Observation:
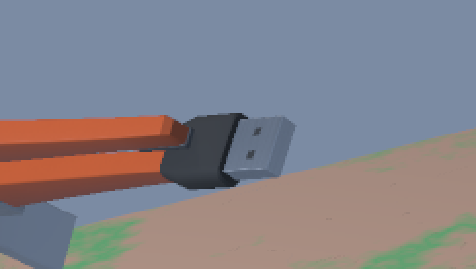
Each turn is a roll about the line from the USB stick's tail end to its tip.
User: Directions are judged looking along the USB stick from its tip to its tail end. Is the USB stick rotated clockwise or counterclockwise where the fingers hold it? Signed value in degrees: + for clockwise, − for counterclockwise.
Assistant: 5.5
